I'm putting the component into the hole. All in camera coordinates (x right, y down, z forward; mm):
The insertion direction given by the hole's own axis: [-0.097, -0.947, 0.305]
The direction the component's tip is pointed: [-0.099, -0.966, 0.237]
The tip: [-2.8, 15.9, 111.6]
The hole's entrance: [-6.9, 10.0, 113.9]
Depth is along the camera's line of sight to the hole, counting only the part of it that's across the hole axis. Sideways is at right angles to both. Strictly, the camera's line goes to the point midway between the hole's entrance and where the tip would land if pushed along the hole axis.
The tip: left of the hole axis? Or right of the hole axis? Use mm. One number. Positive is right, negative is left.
+3.5
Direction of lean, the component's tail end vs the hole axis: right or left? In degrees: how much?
0°
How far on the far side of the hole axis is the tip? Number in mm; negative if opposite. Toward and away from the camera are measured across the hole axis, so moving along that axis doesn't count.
-0.5
